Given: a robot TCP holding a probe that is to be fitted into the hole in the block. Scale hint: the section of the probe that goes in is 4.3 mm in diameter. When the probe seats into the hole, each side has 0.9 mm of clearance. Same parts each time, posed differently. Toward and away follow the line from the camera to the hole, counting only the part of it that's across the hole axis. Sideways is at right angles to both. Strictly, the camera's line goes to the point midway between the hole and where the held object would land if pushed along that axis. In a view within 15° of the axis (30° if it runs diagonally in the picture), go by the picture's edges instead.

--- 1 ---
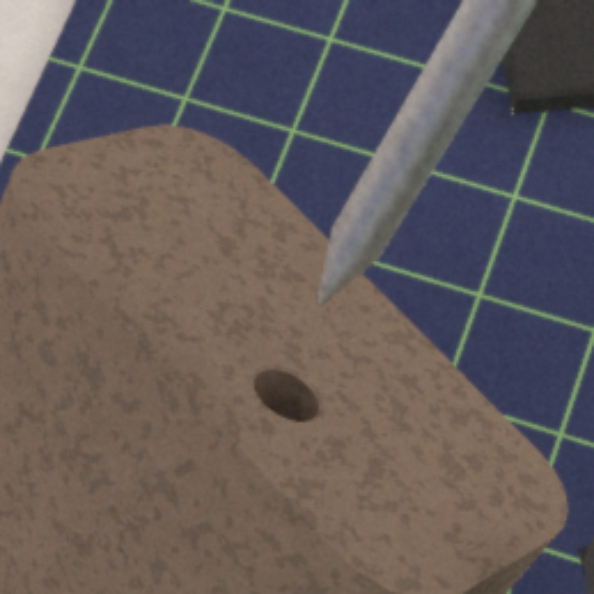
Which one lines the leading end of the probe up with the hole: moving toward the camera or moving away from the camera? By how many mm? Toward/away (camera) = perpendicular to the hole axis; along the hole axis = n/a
Away, 4.8 mm
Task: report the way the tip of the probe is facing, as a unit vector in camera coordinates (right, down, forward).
[-0.38, 0.58, 0.72]

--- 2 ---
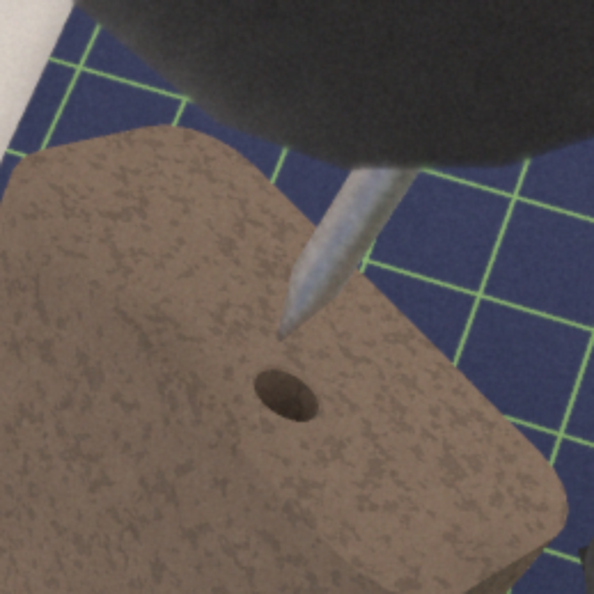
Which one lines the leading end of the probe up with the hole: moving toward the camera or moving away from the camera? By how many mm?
Away, 3.2 mm
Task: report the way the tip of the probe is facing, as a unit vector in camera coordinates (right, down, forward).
[-0.42, 0.59, 0.69]

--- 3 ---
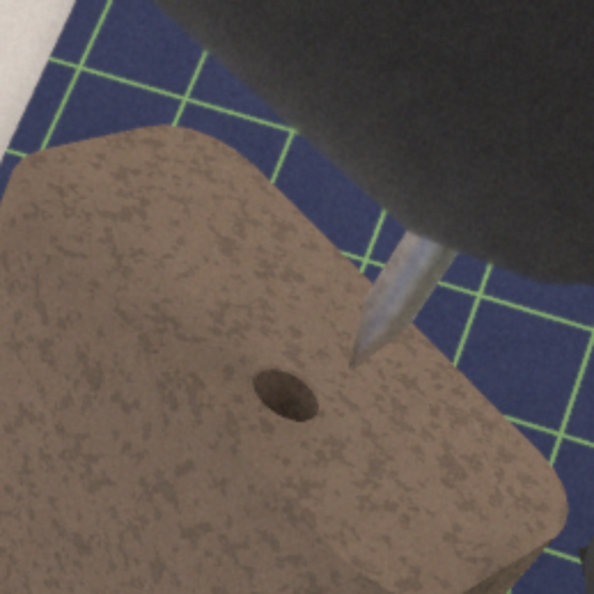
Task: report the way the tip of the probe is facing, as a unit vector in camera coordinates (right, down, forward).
[-0.38, 0.58, 0.72]

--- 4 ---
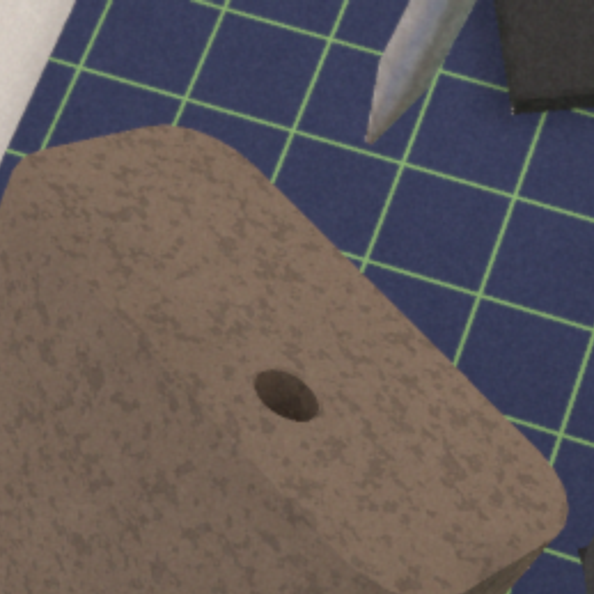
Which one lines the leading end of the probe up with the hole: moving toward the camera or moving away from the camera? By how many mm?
Toward, 4.9 mm
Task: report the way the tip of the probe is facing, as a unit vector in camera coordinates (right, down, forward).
[-0.34, 0.57, 0.75]

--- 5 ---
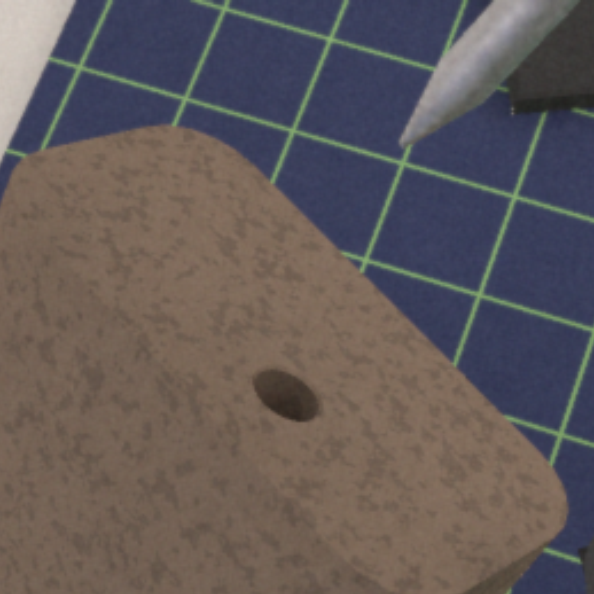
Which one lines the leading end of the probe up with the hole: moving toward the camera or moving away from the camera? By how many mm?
Away, 2.0 mm
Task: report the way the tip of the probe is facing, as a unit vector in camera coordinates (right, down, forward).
[-0.58, 0.51, 0.63]

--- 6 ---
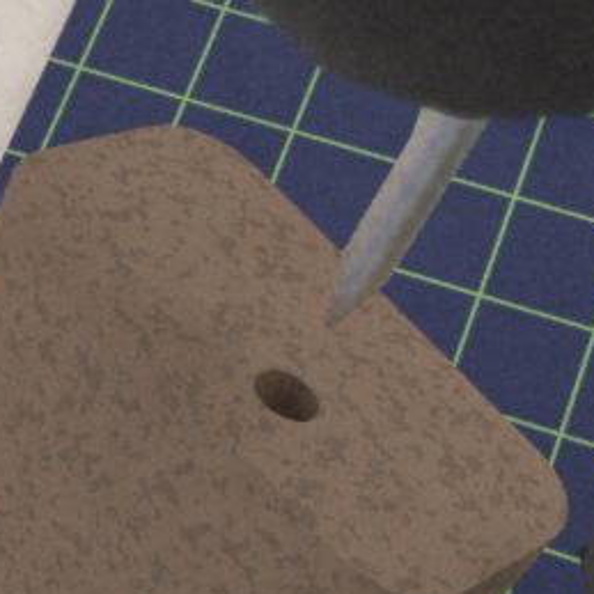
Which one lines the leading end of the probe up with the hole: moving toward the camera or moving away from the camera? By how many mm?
0.0 mm
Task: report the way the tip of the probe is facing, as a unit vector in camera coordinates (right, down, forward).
[-0.38, 0.58, 0.72]

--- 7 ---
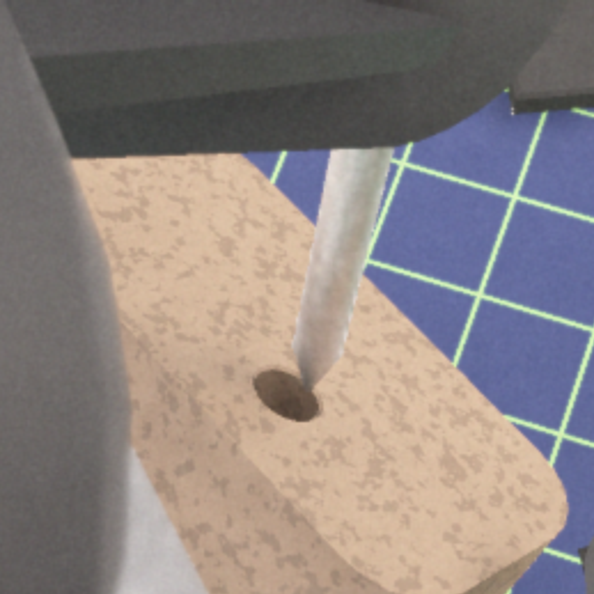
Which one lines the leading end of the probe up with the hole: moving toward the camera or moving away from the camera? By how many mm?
Toward, 1.6 mm
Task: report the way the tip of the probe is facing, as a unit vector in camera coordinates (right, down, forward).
[-0.06, 0.41, 0.91]

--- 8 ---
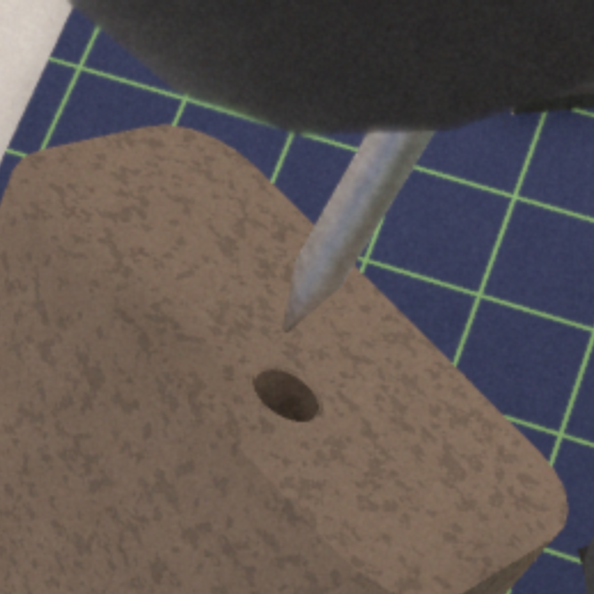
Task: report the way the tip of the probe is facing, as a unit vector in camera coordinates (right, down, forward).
[-0.38, 0.58, 0.72]
